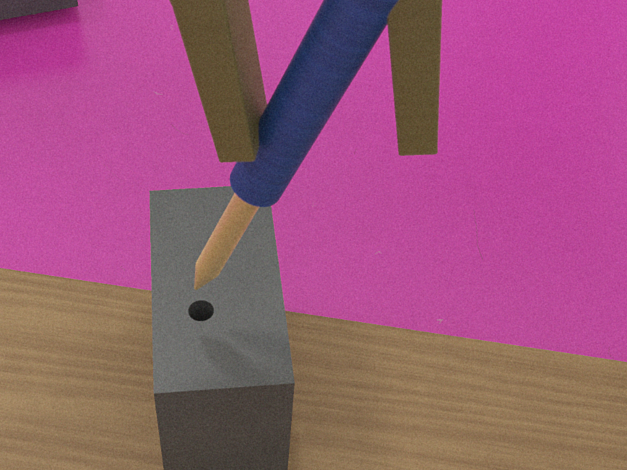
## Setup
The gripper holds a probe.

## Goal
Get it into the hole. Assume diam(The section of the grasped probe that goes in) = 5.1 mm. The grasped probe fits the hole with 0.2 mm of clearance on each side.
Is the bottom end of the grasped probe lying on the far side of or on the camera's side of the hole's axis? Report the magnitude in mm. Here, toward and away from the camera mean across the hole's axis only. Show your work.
Leading end at [196, 288], hole at [201, 310]
Gap along the axis ≈ 11.1 mm
Pushed straight in, it lands at [197, 319]
Its miss has a component of 9.0 px towards the camera
Scale that way ≈ 3.87 px/mm
Offset = 9.0 / 3.87 = 2.3 mm
So: 2.3 mm to the camera's side
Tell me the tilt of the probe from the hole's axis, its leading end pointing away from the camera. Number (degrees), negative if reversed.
+4
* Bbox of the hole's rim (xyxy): [188, 300, 213, 321]
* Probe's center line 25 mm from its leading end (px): [237, 216]
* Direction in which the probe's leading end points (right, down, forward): [-0.36, 0.59, 0.72]
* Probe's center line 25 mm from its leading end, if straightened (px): [191, 207]
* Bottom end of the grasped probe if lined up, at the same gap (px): [199, 279]
